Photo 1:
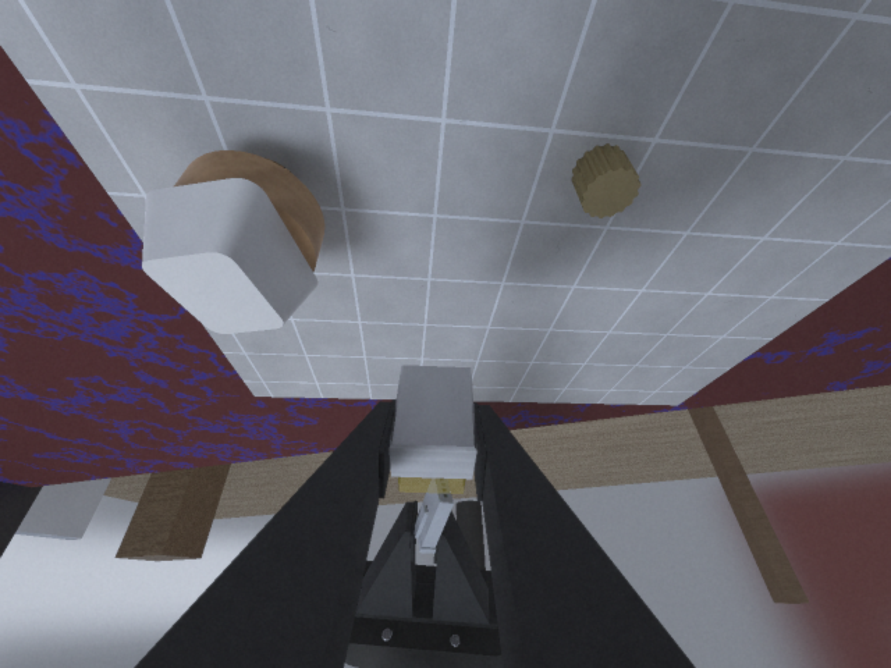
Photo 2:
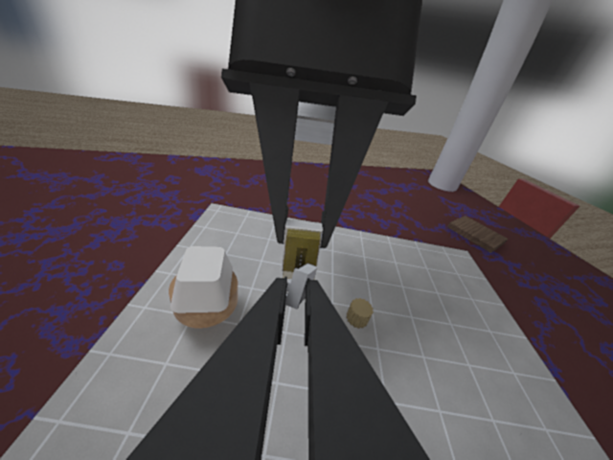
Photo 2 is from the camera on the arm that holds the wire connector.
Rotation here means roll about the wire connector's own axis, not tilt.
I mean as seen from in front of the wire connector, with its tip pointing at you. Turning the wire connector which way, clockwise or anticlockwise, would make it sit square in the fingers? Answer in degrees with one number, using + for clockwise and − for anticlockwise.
+13
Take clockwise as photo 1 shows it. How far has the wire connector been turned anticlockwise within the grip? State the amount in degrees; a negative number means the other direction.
+13
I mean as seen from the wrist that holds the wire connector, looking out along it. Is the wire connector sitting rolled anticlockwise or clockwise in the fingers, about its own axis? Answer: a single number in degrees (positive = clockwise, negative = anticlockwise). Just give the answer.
+13
